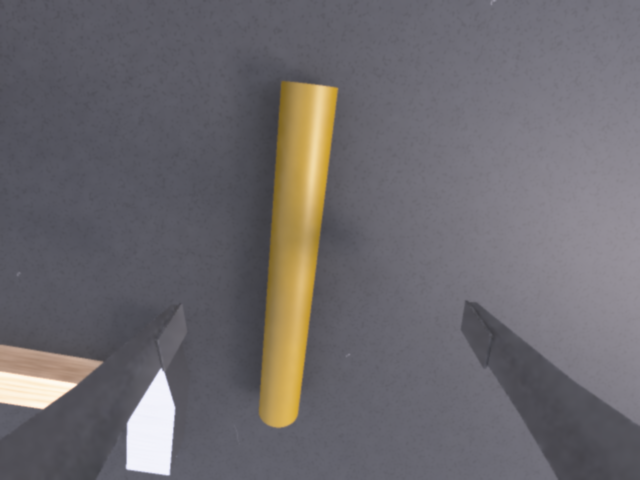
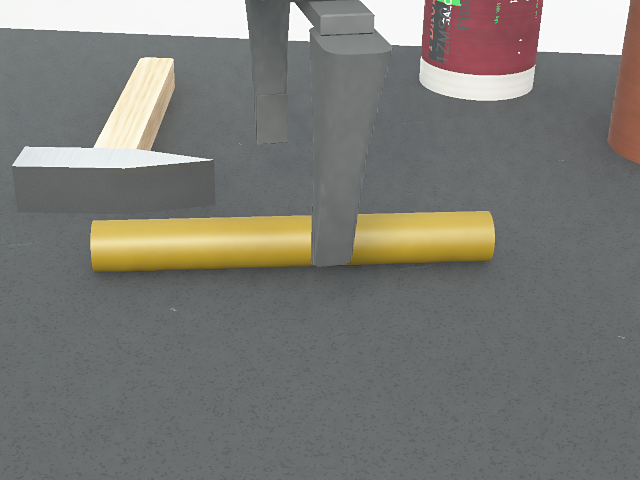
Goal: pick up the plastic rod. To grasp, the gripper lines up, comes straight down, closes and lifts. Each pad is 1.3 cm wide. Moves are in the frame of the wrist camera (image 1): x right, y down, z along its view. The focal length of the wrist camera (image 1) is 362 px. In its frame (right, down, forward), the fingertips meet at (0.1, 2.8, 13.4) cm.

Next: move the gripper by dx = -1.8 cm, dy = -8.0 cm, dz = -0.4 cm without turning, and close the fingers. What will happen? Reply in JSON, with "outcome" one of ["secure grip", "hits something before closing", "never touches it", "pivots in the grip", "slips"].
{"outcome": "secure grip"}
